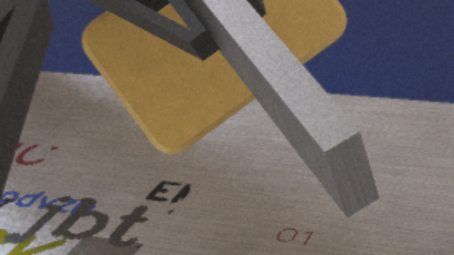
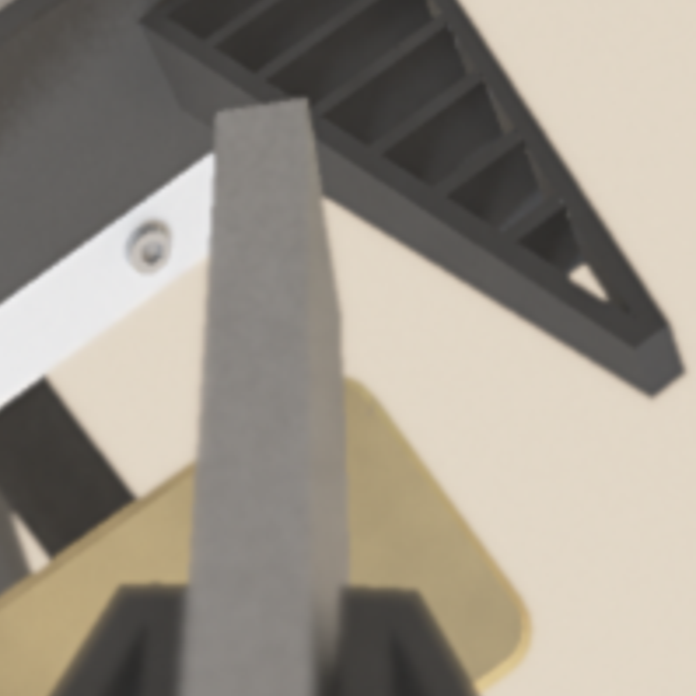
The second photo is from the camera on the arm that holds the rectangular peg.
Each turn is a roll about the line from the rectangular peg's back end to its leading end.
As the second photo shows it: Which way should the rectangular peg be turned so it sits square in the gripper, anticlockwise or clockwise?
Clockwise
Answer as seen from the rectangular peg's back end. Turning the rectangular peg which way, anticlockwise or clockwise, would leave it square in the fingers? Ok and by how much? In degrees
Clockwise, 10°
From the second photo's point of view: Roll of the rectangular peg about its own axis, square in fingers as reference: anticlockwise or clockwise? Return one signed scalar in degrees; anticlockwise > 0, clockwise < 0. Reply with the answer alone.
10
